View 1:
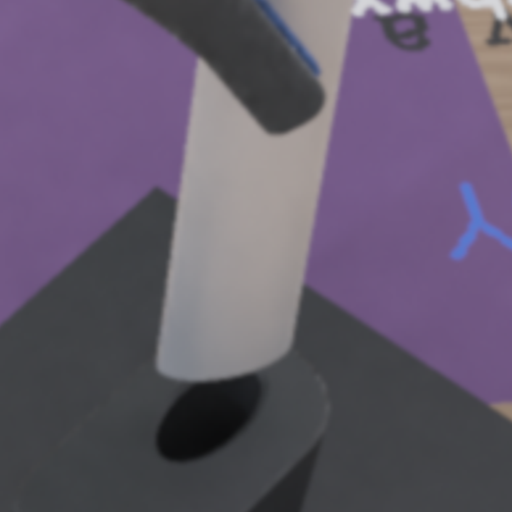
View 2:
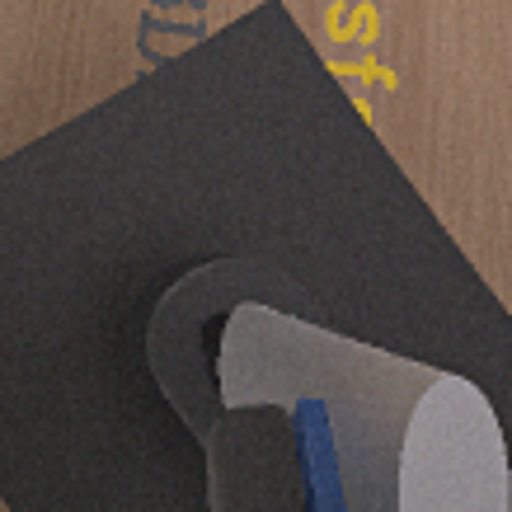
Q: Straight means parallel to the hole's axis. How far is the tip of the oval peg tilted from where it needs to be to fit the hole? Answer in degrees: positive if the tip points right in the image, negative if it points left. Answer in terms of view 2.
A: +3°
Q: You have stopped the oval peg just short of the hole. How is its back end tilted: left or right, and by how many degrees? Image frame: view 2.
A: Left, 3°
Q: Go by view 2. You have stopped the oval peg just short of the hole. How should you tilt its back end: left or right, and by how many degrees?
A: Right, 3°
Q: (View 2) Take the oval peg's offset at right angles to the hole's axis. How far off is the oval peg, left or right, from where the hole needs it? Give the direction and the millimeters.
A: 2.4 mm left
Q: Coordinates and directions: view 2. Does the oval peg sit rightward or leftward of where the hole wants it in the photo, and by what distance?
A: Leftward, 2.4 mm
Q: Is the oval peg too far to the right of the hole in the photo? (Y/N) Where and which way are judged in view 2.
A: N
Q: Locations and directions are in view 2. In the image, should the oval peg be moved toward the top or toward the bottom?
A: Bottom
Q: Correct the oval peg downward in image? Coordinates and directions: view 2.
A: Yes
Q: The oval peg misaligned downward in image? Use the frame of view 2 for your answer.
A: No
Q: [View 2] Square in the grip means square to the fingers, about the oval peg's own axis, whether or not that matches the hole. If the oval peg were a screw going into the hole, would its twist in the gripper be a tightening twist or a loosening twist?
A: It would be a loosening twist of 9 degrees.
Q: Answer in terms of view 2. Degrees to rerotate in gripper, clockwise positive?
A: +9°
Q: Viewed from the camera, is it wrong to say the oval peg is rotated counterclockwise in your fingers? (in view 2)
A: No
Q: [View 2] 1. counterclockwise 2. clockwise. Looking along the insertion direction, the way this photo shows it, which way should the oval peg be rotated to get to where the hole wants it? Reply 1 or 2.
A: 1
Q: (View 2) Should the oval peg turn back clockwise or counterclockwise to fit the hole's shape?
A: counterclockwise
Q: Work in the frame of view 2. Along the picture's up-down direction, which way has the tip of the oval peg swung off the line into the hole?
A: Upward
